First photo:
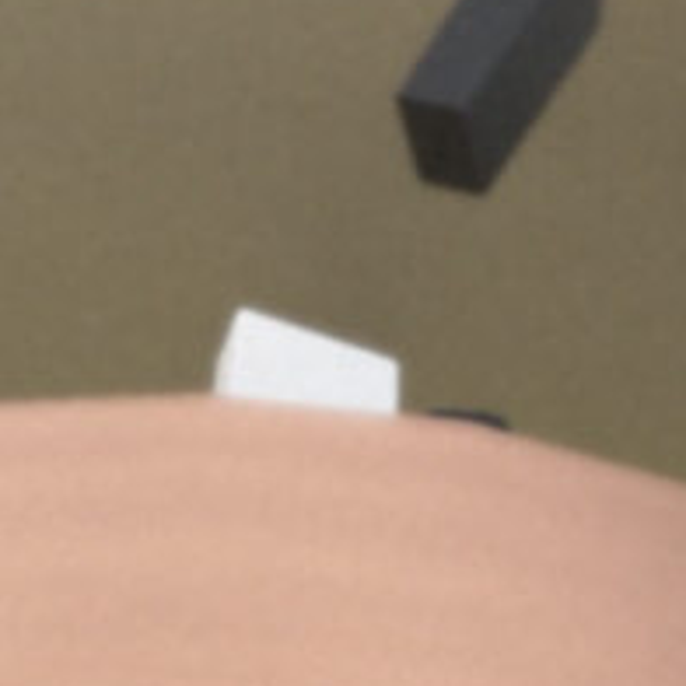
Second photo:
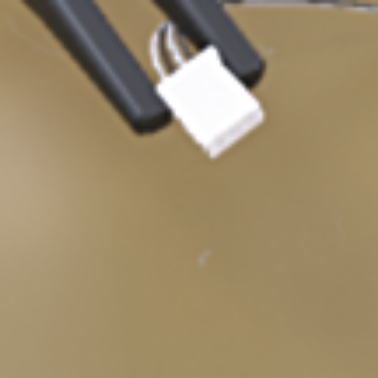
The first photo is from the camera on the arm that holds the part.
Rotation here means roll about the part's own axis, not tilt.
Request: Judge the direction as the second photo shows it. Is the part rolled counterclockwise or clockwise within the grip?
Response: counterclockwise
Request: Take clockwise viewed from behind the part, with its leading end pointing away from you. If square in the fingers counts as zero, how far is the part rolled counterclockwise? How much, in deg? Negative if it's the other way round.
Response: -19
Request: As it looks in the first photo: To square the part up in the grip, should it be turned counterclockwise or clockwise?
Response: counterclockwise
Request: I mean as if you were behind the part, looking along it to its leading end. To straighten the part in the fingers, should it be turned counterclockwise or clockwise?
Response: counterclockwise
